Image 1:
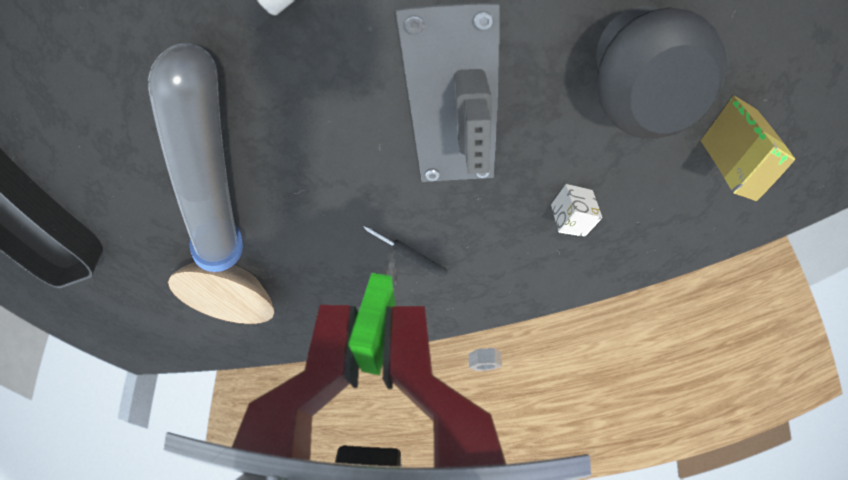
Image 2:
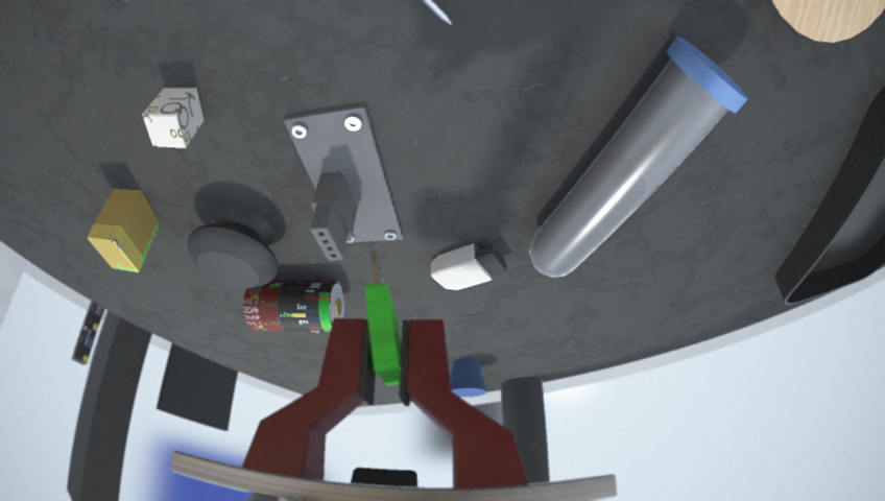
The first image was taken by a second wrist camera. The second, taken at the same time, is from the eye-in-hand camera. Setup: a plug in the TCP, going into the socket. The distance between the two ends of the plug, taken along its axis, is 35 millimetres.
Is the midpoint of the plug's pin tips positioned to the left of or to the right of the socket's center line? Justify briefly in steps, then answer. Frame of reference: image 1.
Tip at [393, 264], socket at [478, 149]
Gap along the axis ≈ 26.4 mm
Pushed straight in, it lands at [397, 203]
Its miss has a component of 83.2 px left
Scale that way ≈ 2.89 px/mm
Offset = 83.2 / 2.89 = 28.8 mm
Answer: left
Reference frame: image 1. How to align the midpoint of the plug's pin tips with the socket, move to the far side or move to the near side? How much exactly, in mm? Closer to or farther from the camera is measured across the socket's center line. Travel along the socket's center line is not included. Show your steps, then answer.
Image 1: tip at [393, 264], socket at [478, 149]
Image 2: tip at [377, 264], socket at [327, 245]
Let g be the gap along the axis, d the offset away from image 1's camera, and s the offset to the right in image 1
s ≈ -28.7 mm
In image 1 it looks 32.6 mm out along the axis: 0.66 g + 0.74 d + 0.14 s = 32.6
In image 2 it looks 2.4 mm out along the axis: 0.83 g - 0.51 d + 0.22 s = 2.4
Solving: g = 26.4 mm, d = 25.9 mm
Answer: near side, 25.9 mm
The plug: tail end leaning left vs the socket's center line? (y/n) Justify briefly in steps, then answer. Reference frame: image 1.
Tip at [393, 264]
30 mm back along its center line: [369, 345]
If it were straight, that would be at [389, 351]
The difference has a component of 18.2 px left
At about 3.38 px/mm, that's 18.2 / 3.38 = 5.4 mm
Its tail end leans asin(5.4 / 30) = 10° that way, so its tip points right
Answer: yes
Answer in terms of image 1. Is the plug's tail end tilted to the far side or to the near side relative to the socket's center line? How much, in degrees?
near side, 5°
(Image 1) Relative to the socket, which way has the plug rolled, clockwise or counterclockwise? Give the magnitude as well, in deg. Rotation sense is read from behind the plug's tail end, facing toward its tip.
clockwise, 5°
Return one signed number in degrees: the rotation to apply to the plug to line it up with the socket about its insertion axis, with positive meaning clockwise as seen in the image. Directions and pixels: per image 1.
-5
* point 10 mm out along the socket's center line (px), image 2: [323, 265]
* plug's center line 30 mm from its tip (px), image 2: [389, 359]
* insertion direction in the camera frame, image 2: [0.00, -0.82, 0.57]
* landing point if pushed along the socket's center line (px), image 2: [385, 200]
